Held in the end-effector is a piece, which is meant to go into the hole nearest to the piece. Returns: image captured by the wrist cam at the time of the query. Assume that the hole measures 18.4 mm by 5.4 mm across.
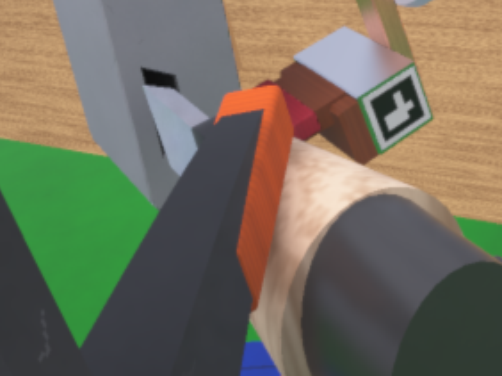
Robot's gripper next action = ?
Roll the piece 4.8° clockwise, as seen from its tail end. Move the piece 2 mm right. Then guide it straight in.
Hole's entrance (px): [167, 107]
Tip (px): [168, 119]
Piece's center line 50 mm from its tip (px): [299, 237]
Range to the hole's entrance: 17.5 cm
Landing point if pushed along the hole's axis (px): [158, 111]
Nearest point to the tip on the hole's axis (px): [177, 115]
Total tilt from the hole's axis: 1.3°
